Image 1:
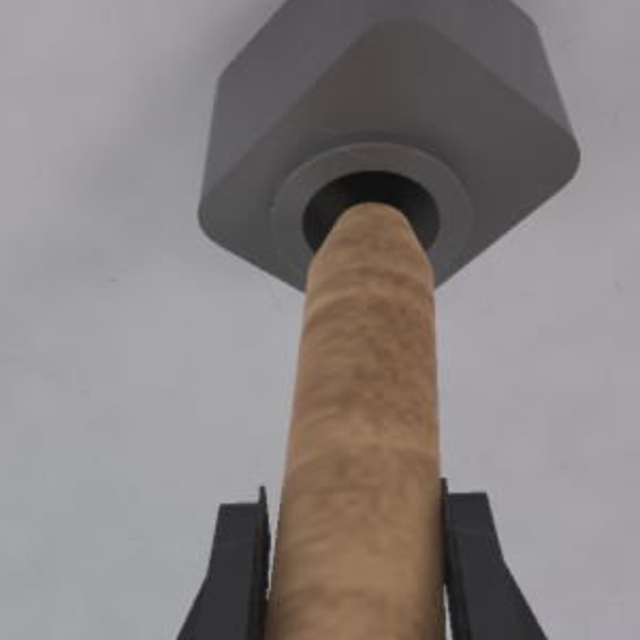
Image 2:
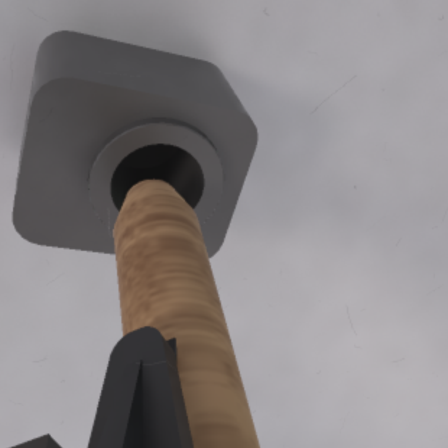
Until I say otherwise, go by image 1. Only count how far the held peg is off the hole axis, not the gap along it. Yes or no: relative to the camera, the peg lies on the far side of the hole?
No
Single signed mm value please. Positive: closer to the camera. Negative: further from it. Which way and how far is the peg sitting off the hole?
3
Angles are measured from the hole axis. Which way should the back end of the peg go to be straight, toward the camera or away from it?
Away from the camera, by 3.1°.
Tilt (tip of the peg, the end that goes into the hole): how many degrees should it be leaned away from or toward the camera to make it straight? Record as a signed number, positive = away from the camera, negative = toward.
-3.1°
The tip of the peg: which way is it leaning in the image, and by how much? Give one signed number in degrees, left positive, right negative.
-4.0°
